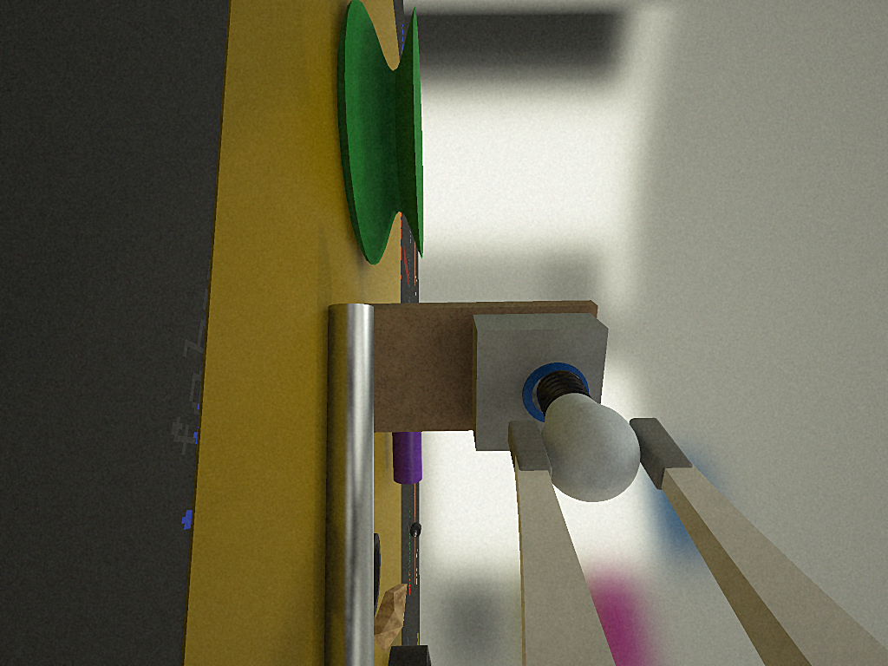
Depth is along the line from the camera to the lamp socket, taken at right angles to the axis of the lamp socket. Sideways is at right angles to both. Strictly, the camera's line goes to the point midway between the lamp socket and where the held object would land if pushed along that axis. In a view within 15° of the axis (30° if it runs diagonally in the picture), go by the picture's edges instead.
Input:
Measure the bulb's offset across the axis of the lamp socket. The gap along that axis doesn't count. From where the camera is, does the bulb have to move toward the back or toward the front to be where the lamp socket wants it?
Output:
back
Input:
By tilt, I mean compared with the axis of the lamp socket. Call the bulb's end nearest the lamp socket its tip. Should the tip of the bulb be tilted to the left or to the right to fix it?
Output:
The tip should be tilted to the left.
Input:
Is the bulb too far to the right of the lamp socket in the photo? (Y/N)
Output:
Y
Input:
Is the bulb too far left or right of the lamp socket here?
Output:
right
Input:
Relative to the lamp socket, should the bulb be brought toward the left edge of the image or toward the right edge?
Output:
It should be brought toward the left edge.
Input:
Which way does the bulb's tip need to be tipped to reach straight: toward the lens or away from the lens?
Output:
Away from the lens, by 4°.
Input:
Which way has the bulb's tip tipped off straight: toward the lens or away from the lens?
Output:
Toward the lens, by 4°.
